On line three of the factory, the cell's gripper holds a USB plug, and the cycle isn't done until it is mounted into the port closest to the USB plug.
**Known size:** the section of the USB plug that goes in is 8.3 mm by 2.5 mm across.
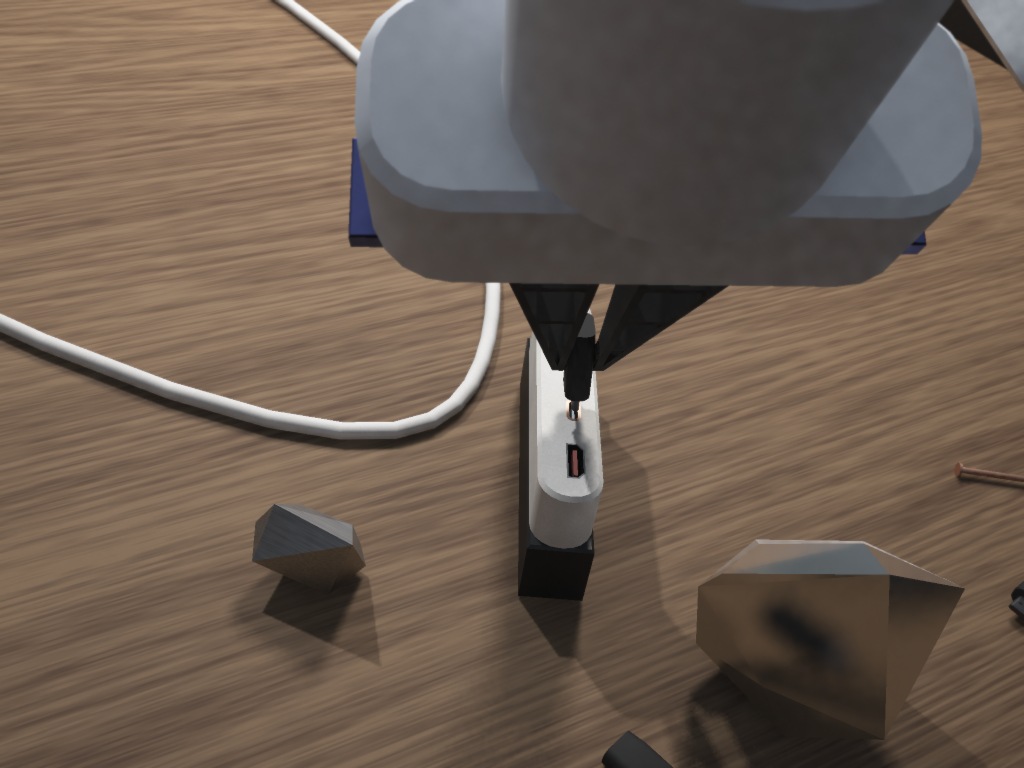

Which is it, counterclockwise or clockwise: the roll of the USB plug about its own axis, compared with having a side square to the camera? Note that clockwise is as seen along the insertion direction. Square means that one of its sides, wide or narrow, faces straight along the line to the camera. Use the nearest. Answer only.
counterclockwise
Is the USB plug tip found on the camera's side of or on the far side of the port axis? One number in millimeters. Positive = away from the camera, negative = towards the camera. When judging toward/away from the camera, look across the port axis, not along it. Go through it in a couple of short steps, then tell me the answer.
Tip at (574, 403), port at (573, 410)
Gap along the axis ≈ 1.5 mm
Pushed straight in, it lands at (573, 406)
Its miss has a component of 3.5 px away from the camera
Scale that way ≈ 1.97 px/mm
Offset = 3.5 / 1.97 = 1.8 mm
=> 1.8
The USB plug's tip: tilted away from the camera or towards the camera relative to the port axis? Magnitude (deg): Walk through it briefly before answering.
If it were straight, the USB plug would be seen about 48° from end-on
It's seen about 47° from end-on
Its back end leans 48 - 47 = 1° towards the camera, so its tip points away from the camera
=> away, 1 degree
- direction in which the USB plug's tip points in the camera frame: [-0.04, 0.74, 0.68]
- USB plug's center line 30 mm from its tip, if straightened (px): (588, 335)
